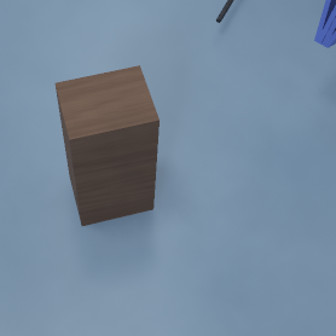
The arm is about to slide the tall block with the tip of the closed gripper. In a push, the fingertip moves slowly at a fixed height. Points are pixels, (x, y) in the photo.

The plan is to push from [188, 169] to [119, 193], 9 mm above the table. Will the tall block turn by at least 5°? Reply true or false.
true
